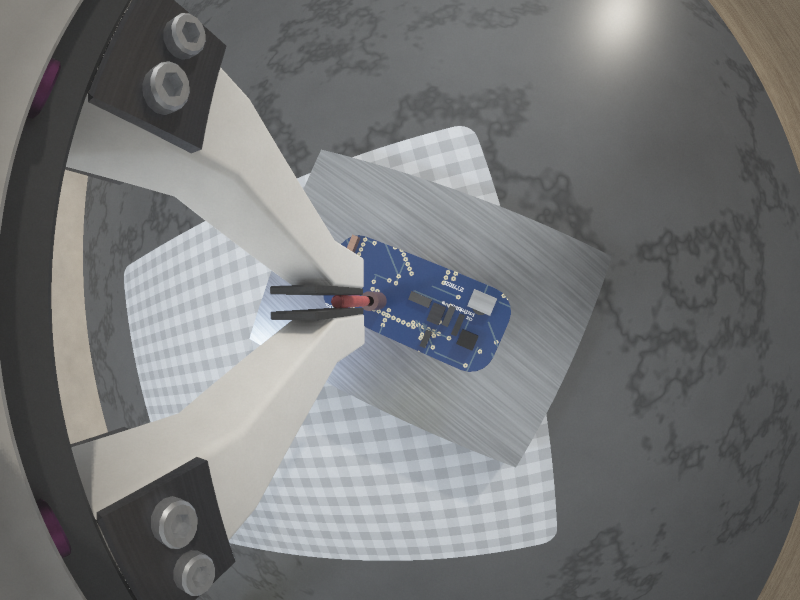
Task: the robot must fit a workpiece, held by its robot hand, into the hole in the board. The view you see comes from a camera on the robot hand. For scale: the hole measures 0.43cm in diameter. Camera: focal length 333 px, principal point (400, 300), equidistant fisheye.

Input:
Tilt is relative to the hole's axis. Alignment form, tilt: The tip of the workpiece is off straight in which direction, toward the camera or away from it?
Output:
The tip is off straight by 5° away from the camera.

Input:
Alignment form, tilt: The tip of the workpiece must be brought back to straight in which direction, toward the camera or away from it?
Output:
The tip must be brought back 5° toward the camera.
